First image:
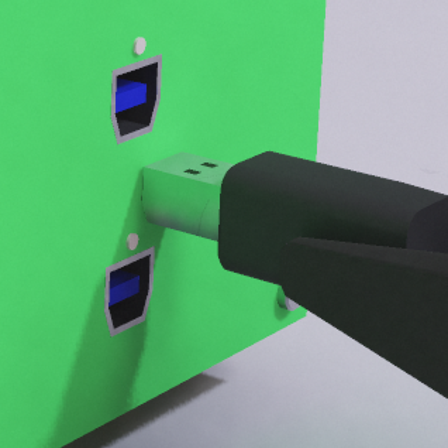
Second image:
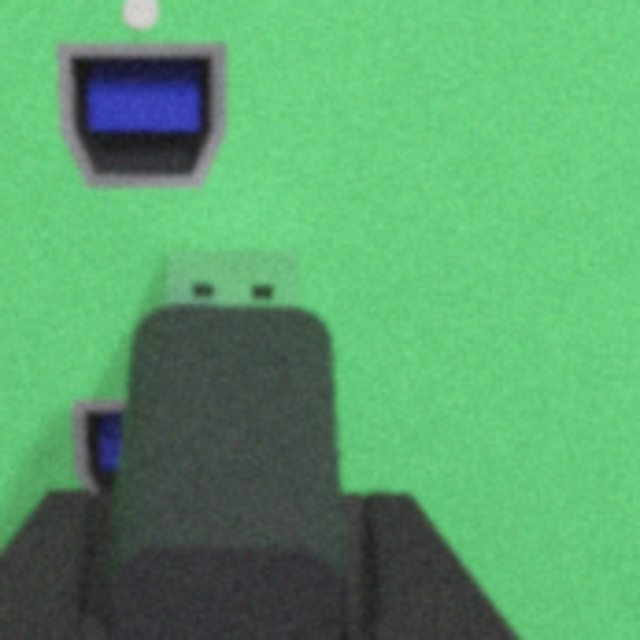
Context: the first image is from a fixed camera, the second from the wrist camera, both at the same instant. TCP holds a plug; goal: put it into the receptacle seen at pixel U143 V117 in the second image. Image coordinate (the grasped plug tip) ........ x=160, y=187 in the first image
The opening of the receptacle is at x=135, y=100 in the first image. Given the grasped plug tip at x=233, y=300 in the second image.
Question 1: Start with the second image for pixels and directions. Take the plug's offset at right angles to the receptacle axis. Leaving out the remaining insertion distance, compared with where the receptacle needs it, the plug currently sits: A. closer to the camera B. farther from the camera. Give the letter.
B
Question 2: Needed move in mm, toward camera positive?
11.9 mm
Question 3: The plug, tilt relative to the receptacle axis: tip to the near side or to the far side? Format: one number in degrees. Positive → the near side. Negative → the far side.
0
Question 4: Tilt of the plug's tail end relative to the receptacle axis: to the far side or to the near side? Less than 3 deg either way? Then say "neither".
neither
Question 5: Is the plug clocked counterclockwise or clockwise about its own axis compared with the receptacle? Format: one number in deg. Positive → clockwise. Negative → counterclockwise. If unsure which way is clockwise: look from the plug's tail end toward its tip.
0
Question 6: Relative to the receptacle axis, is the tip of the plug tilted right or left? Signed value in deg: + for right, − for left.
+1
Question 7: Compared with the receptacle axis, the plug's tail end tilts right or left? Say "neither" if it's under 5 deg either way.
neither
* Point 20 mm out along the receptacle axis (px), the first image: x=283, y=134
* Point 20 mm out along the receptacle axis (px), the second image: x=128, y=276
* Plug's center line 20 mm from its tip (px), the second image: x=230, y=474
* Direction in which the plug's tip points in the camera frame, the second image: [0.03, -0.58, 0.81]
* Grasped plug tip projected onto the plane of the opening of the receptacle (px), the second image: x=233, y=298
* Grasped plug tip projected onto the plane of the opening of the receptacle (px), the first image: x=158, y=187
